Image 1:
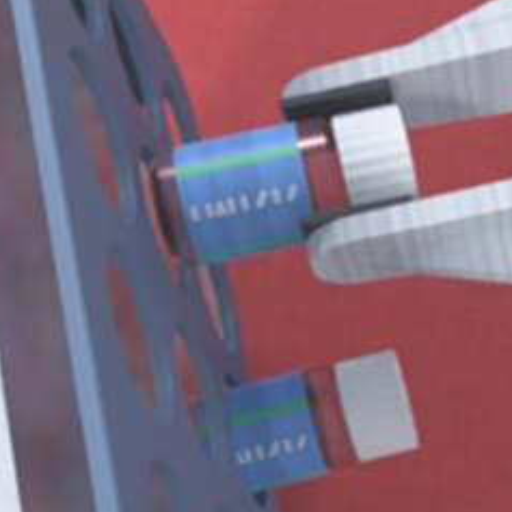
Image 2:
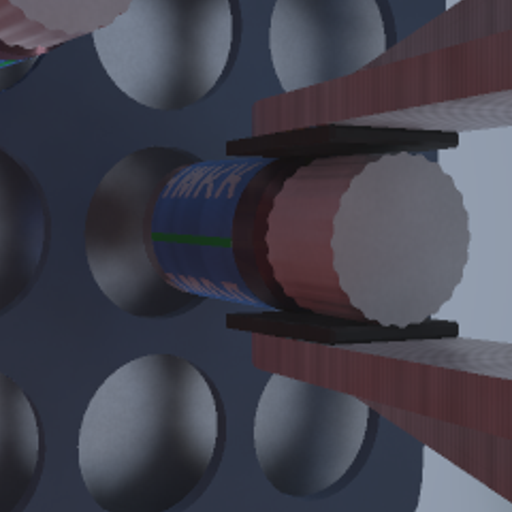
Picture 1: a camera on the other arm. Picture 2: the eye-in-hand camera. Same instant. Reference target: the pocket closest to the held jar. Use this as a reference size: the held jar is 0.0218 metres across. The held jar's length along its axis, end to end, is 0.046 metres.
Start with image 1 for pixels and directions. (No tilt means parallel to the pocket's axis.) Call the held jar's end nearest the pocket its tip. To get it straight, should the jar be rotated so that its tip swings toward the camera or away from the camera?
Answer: Away from the camera

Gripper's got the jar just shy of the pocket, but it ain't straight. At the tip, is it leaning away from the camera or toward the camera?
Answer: Toward

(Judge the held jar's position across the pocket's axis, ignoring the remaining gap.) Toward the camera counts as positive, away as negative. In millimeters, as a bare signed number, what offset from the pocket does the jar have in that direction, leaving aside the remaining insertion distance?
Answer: 6

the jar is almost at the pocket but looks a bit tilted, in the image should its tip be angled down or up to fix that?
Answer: its tip should be angled down.

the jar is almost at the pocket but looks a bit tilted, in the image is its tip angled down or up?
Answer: its tip is angled up.
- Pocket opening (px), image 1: (167, 221)
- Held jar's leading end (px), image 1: (163, 212)
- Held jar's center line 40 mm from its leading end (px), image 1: (379, 166)
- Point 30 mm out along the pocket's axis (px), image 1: (323, 181)
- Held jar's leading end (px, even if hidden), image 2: (194, 227)
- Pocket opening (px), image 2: (162, 233)
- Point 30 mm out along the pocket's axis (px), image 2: (283, 245)
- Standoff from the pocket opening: 1 mm
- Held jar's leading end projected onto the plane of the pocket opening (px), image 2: (191, 227)
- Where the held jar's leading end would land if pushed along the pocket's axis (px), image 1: (159, 213)
